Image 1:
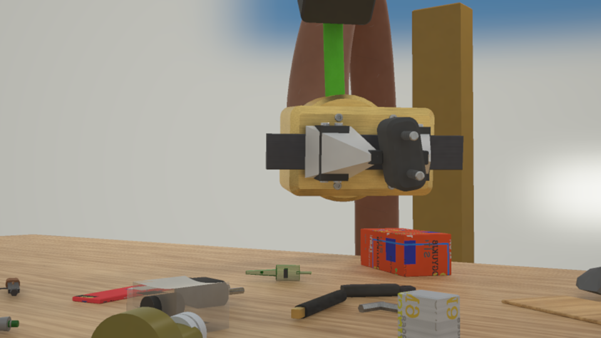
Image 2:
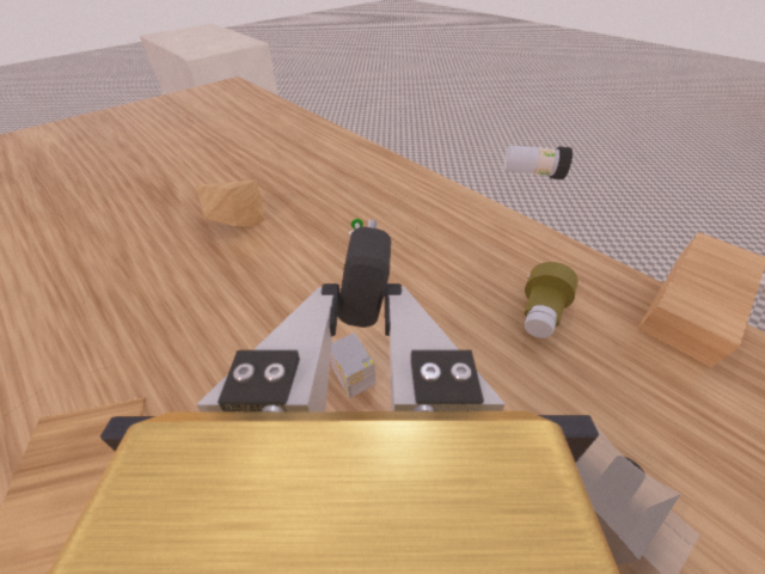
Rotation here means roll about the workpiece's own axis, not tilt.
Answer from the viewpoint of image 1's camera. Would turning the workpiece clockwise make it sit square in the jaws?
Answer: Yes

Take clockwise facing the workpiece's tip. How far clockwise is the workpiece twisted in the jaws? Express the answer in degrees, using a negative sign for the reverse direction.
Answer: -10

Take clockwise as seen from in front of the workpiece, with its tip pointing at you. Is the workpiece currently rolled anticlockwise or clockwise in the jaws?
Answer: Anticlockwise
